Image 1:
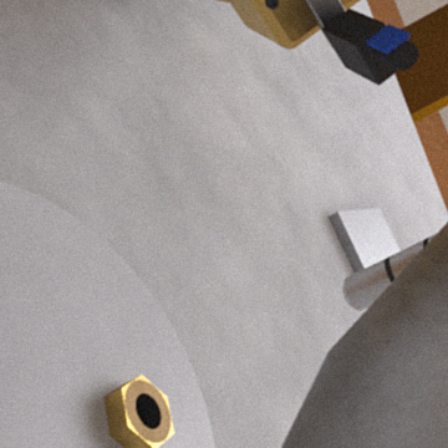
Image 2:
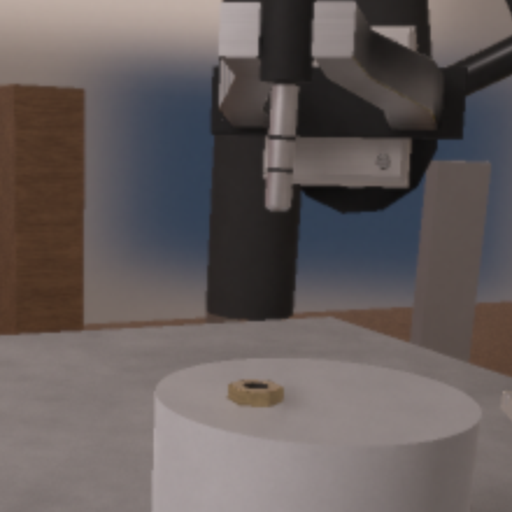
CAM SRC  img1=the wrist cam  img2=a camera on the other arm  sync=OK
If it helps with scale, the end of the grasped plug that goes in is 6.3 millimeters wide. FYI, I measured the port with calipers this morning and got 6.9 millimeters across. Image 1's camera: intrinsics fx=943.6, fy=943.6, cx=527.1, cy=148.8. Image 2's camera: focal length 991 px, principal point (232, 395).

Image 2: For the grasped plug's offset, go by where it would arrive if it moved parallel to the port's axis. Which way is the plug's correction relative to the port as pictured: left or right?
Left
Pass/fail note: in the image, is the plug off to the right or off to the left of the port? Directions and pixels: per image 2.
Off to the right
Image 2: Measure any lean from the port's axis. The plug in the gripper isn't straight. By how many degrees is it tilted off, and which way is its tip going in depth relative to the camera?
2°, tip toward the camera
